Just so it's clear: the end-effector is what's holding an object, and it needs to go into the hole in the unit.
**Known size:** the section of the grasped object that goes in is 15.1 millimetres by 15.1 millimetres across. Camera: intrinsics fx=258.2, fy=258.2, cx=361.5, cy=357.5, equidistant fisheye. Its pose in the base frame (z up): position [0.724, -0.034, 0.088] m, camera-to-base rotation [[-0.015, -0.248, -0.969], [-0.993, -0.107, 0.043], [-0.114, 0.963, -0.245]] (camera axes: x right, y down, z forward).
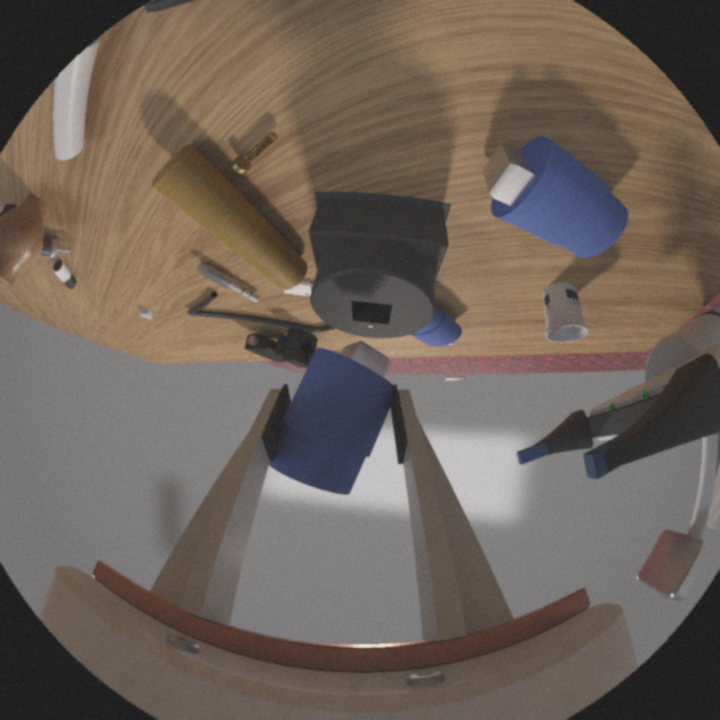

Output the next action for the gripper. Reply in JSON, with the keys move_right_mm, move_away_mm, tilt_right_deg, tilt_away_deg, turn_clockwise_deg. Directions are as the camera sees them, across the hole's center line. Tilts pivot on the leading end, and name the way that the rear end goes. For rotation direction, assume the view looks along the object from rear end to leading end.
{"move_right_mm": -0.2, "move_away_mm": -6.4, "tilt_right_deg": 16, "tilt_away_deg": -3, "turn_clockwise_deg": -31}

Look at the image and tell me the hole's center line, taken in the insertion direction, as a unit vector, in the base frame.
[-0.12, 0.00, -0.99]

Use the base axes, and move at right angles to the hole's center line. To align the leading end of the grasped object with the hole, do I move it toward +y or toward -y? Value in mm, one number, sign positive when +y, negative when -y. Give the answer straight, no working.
0.0

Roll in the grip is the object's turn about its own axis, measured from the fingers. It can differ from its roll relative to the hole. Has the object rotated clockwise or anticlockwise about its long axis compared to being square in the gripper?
clockwise

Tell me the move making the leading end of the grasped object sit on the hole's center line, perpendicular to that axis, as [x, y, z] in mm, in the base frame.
[6.4, 0.0, -0.8]

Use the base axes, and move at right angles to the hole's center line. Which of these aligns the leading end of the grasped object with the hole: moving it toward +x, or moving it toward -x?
+x

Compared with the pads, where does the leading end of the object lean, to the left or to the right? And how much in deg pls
22.8 deg right
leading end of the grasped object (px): [367, 351]
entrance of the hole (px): [371, 313]
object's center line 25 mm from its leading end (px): [342, 407]
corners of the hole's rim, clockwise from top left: [351, 300], [392, 304], [388, 324], [352, 320]
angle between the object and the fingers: 47.4 deg
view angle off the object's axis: 71.4 deg
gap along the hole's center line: 14.1 mm
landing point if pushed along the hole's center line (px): [370, 321]
